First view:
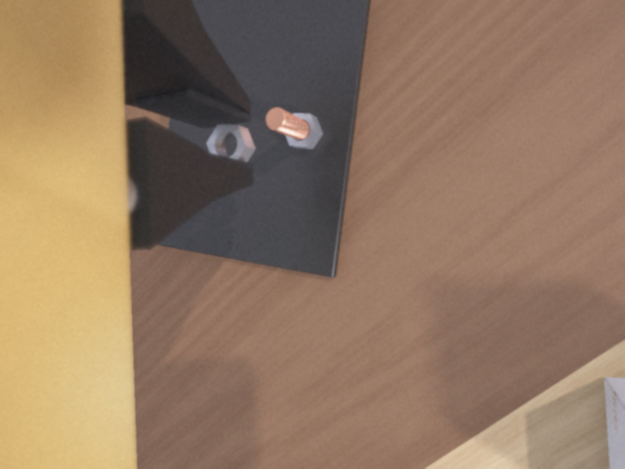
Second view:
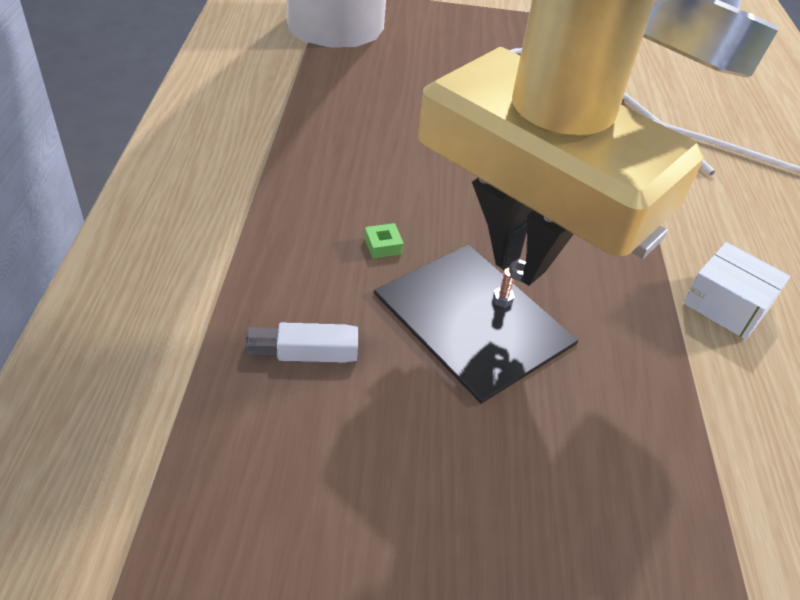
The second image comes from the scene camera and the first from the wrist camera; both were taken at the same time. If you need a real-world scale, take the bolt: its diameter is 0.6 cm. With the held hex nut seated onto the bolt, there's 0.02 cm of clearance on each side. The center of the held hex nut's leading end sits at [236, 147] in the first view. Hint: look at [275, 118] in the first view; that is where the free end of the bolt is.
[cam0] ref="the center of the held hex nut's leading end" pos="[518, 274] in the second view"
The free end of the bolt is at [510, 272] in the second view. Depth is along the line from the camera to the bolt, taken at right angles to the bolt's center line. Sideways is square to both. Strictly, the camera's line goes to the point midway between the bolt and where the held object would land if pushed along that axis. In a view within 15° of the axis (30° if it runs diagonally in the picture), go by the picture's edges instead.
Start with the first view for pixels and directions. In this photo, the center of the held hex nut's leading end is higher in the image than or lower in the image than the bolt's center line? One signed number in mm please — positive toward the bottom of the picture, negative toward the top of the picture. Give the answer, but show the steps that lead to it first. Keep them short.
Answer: Leading end at [236, 147], bolt at [275, 118]
Gap along the axis ≈ 8.9 mm
Pushed straight on, it lands at [254, 152]
Its miss has a component of 39.4 px toward the bottom of the picture
Scale that way ≈ 3.79 px/mm
Offset = 39.4 / 3.79 = 10.4 mm
Final answer: 10.4

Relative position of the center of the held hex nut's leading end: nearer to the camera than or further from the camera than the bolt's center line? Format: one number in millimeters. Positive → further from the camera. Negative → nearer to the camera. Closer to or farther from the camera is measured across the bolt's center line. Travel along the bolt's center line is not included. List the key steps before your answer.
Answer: The first view: leading end at [236, 147], bolt at [275, 118]
The second view: leading end at [518, 274], bolt at [510, 272]
Let g be the gap along the axis, d the offset away from the first view's camera, and s the offset downward in the first view
s ≈ 10.4 mm
In the first view it looks 6.0 mm out along the axis: 0.49 g + 0.87 d - 0.07 s = 6.0
In the second view it looks -0.1 mm out along the axis: 0.74 g - 0.43 d - 0.52 s = -0.1
Solving: g = 8.8 mm, d = 2.8 mm
Final answer: 2.8

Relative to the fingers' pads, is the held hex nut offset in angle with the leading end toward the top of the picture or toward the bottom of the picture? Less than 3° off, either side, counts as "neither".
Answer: neither

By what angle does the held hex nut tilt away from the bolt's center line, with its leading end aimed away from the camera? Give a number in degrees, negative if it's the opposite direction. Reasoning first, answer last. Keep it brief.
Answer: If it were straight, the held hex nut would be seen about 33° from end-on
It's seen about 31° from end-on
Its tail end leans 33 - 31 = 2° nearer to the camera, so its leading end points further from the camera
Final answer: 2
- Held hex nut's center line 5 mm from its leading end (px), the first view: [226, 144]
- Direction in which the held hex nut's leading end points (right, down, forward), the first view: [0.35, -0.01, 0.94]
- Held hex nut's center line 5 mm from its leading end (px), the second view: [521, 267]
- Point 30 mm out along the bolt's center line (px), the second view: [521, 227]
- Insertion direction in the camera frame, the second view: [-0.09, 0.70, 0.71]
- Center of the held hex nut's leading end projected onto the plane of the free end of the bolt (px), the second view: [515, 287]
